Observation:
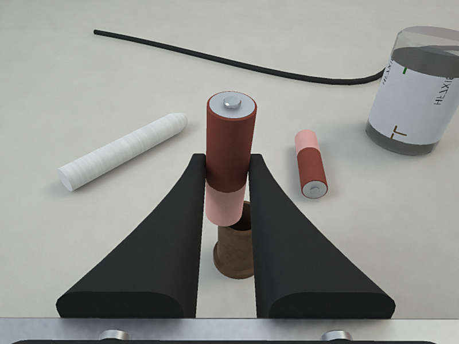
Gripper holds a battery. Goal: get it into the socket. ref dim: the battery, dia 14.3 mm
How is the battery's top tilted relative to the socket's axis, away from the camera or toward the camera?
Toward
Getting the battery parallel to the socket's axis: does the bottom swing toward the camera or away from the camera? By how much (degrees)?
Toward, 6°
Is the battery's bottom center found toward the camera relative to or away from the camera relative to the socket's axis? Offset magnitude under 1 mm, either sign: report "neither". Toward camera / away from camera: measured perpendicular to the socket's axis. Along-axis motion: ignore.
Toward
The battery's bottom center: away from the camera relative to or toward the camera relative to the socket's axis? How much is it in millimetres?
Toward, 3.8 mm
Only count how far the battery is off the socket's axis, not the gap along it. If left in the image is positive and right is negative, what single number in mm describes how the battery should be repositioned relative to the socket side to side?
-7.2 mm
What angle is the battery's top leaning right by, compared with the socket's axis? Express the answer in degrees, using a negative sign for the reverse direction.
+2
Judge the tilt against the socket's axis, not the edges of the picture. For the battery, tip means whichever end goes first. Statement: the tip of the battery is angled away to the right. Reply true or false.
false
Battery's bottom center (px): [223, 211]
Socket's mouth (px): [241, 216]
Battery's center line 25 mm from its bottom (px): [227, 166]
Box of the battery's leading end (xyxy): [205, 197, 241, 227]
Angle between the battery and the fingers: 79°
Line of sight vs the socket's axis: 42°
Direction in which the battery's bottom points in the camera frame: [-0.06, 0.69, 0.72]
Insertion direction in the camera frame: [-0.03, 0.76, 0.65]
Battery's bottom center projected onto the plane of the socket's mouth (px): [223, 222]
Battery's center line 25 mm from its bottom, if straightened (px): [225, 161]
